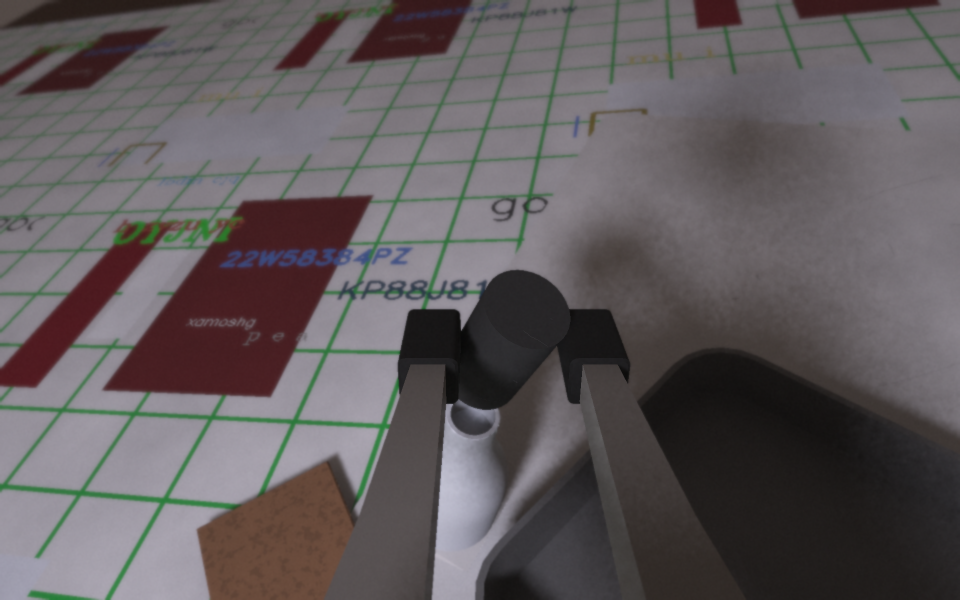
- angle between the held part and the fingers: 62°
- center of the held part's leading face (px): (481, 373)
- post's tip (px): (473, 414)
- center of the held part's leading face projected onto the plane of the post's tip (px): (467, 427)
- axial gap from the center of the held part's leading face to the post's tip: 27.8 mm
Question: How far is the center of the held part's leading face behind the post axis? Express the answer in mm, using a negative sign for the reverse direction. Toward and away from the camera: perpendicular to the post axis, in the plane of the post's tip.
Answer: -4.3
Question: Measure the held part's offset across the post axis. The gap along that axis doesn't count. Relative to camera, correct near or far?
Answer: Far
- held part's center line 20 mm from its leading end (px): (510, 332)
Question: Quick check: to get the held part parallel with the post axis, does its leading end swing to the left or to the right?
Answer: right
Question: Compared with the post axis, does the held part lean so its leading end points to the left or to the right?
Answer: left
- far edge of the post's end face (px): (479, 391)
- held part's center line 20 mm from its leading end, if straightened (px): (493, 324)
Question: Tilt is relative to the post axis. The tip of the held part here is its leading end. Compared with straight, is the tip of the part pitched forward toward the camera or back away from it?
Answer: The tip is pitched back away from the camera.
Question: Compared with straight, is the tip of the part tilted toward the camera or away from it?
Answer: The tip is tilted 2° away from the camera.
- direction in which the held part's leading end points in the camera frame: [-0.31, 0.52, 0.80]
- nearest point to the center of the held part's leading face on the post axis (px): (487, 359)
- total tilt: 11°
